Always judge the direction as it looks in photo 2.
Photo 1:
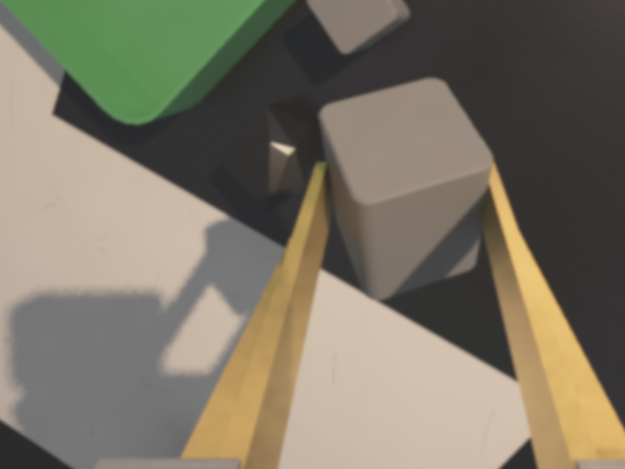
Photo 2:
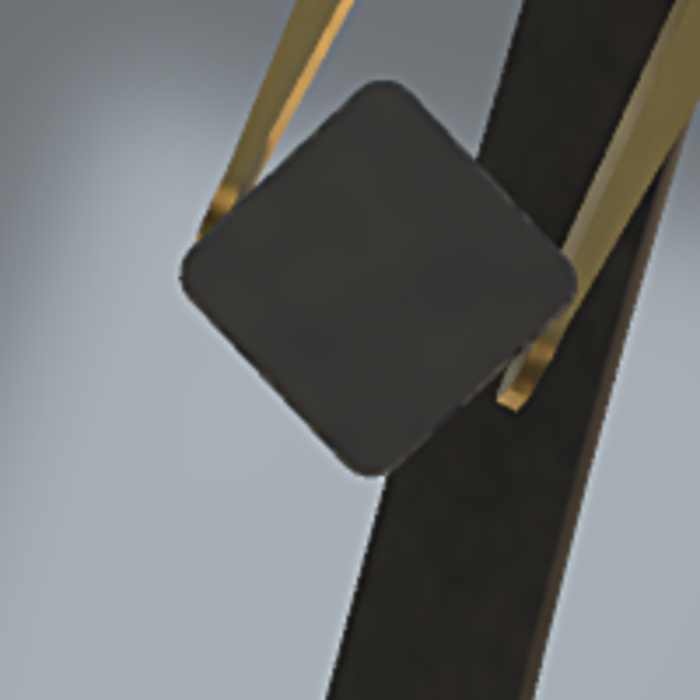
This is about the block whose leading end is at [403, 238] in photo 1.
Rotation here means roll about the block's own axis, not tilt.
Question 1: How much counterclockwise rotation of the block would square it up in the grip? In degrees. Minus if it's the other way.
+20
